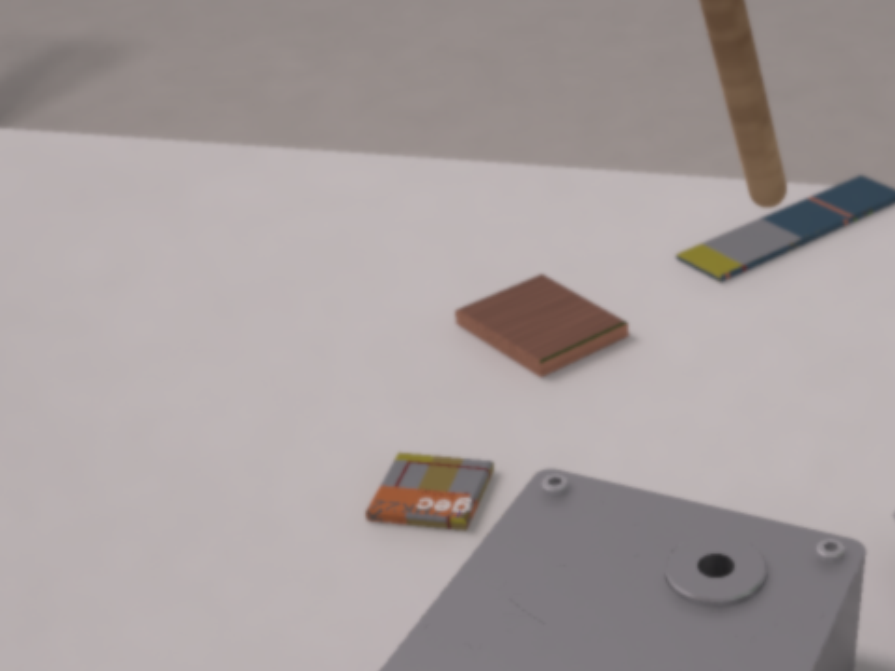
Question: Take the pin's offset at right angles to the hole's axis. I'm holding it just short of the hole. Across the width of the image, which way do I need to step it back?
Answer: To the left.

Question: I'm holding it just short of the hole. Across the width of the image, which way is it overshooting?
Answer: To the right.

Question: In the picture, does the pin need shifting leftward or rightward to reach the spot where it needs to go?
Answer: It needs shifting leftward.

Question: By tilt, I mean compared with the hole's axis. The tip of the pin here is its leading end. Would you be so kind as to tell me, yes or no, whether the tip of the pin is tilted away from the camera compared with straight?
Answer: Yes

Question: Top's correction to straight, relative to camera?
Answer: 13° away from the camera.

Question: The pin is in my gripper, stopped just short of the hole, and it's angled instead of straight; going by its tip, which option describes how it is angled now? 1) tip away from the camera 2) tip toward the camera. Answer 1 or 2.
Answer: 1

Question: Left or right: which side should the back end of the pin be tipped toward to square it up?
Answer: Right

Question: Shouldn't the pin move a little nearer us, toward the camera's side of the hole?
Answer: No
